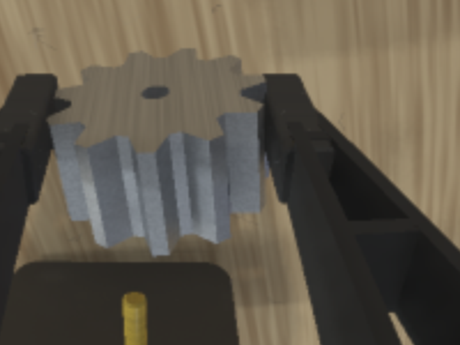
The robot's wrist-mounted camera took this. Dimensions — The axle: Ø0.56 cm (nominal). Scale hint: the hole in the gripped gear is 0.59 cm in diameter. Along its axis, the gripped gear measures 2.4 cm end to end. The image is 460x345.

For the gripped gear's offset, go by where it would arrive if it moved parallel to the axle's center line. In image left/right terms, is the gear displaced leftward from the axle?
No
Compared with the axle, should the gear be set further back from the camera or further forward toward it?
Further forward
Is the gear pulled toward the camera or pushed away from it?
pushed
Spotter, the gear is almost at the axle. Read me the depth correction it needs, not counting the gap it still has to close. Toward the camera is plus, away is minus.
+7 mm
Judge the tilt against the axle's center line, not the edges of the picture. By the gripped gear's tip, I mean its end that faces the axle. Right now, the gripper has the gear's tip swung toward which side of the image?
Right
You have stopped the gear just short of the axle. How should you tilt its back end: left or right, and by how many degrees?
Right, 6°
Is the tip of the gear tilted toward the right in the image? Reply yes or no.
yes
